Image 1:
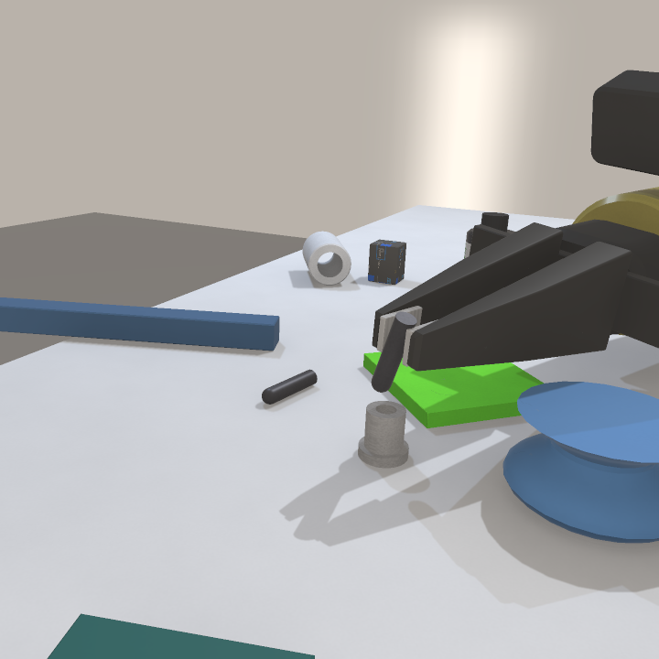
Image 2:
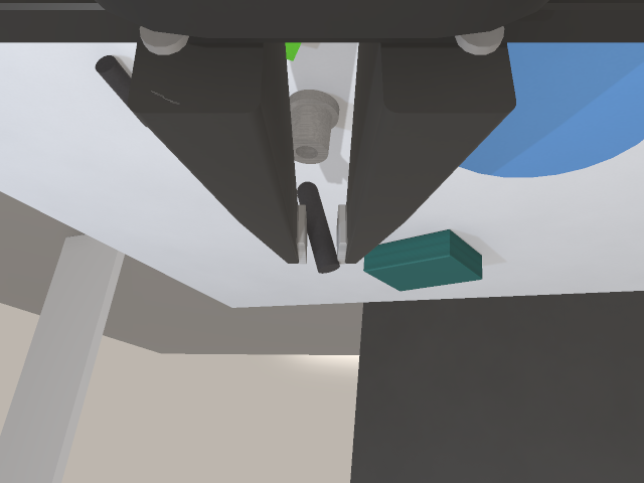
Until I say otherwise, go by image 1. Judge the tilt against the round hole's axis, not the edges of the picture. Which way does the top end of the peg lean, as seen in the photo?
Right
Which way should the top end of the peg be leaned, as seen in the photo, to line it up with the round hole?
Left
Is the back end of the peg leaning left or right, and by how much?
Right, 14°
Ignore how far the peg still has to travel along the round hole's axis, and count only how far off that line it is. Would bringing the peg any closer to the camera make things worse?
Yes
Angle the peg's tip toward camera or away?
toward
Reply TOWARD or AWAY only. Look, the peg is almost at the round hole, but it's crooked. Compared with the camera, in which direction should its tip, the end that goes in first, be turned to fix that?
TOWARD
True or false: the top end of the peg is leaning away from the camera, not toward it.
False
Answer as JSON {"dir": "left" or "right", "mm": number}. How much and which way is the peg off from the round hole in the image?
{"dir": "left", "mm": 3.0}
